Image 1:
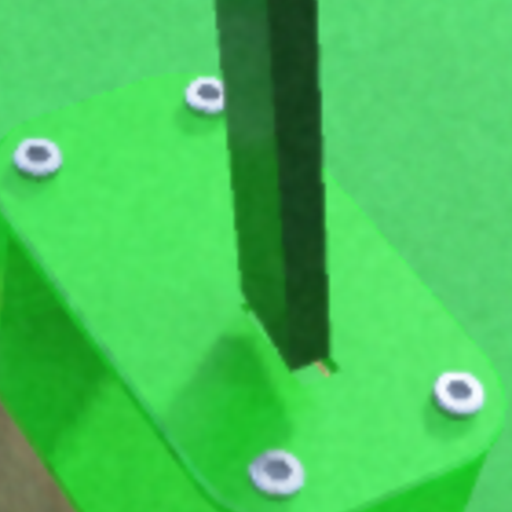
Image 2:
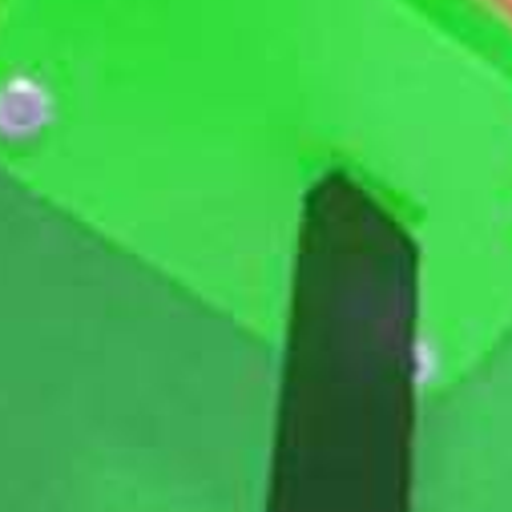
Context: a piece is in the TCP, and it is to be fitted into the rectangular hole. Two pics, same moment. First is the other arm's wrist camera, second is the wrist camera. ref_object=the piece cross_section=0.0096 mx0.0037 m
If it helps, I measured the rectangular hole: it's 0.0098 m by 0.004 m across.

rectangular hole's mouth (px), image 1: (290, 337)
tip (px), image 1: (285, 323)
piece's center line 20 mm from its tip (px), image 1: (274, 165)
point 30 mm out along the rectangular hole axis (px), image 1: (356, 81)
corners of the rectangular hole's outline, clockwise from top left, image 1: (239, 305), (277, 290), (341, 370), (303, 386)
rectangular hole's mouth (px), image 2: (365, 197)
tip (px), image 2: (362, 218)
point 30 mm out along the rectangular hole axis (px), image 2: (427, 385)
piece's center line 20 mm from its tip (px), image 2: (350, 367)
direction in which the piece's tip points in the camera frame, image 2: [0.05, -0.45, 0.89]
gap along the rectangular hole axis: 2.3 mm
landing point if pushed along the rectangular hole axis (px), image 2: (358, 206)
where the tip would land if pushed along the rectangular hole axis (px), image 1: (281, 340)
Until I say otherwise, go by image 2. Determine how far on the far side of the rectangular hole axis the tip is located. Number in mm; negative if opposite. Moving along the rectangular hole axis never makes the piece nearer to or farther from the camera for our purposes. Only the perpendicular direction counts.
0.5
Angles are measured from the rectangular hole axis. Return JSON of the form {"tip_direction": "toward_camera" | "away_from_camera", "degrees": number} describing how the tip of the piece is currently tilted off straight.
{"tip_direction": "toward_camera", "degrees": 3}
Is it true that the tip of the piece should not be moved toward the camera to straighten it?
Yes
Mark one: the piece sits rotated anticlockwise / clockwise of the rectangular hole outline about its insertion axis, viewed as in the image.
clockwise
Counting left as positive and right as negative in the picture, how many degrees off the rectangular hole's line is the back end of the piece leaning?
12°
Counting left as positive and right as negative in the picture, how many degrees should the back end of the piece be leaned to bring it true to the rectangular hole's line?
-12°
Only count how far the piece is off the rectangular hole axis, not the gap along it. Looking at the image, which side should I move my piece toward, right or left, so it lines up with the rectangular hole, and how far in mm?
Right, 0.8 mm
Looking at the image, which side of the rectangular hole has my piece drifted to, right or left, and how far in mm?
Left, 0.8 mm
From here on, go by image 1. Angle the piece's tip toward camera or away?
toward
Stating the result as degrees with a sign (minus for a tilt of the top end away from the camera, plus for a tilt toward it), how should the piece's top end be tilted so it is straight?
-5°
